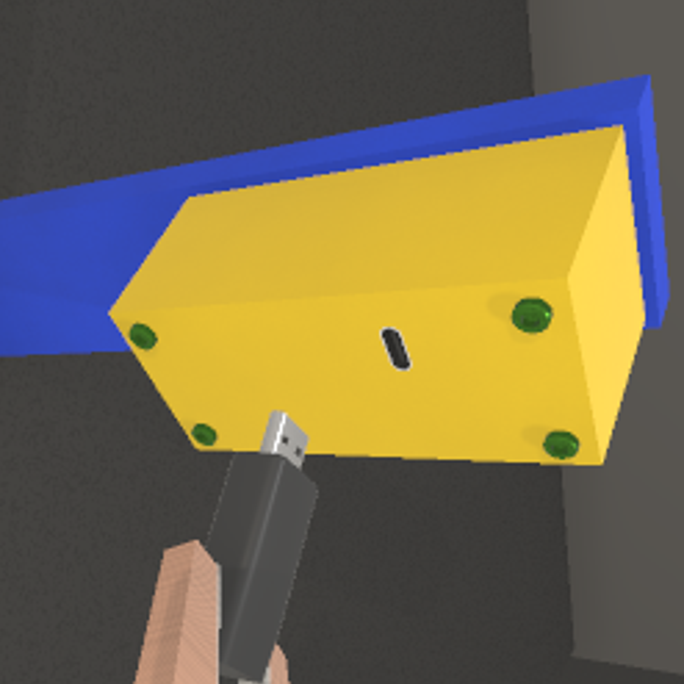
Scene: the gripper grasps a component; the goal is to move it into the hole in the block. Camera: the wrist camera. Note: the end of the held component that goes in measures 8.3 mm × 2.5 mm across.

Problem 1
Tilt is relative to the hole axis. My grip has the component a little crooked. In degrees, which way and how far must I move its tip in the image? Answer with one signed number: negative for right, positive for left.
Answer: -10°
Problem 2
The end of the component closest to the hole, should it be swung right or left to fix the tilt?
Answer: It should be swung right.
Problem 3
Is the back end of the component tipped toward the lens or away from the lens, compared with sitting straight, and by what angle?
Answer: Away from the lens, 12°
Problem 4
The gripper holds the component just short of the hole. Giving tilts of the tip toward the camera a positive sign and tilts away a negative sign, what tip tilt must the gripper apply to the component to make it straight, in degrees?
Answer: -12°
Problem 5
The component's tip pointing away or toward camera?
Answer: toward
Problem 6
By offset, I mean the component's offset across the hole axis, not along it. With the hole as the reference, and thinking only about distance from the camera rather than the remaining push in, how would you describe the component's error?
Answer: Closer to the camera than the target
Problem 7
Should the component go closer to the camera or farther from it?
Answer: Farther
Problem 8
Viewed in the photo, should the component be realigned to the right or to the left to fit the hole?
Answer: Right
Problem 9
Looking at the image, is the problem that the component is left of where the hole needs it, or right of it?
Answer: It's left of it.
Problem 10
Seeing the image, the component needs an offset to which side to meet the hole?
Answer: The right
